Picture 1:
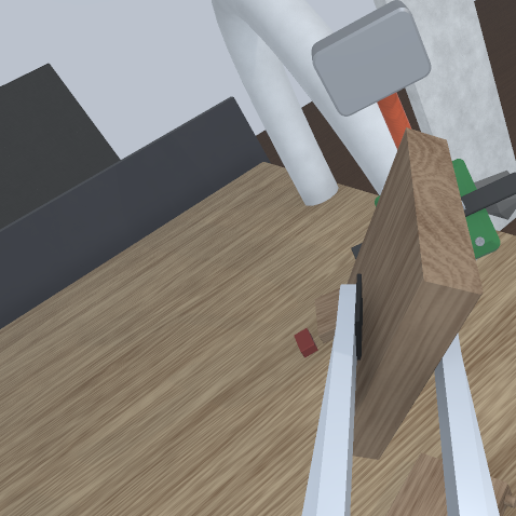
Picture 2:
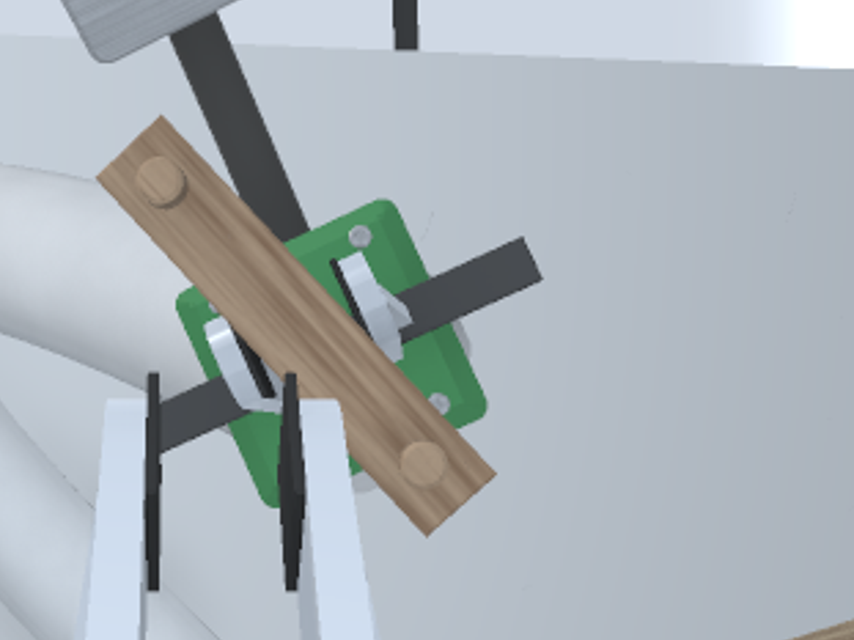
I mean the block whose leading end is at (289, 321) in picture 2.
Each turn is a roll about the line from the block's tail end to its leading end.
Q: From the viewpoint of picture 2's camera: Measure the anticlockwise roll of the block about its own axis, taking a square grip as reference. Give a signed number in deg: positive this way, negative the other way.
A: 18

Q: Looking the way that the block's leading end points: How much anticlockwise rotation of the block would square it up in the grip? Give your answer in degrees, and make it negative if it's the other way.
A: 18

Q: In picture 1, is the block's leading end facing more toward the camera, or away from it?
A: away
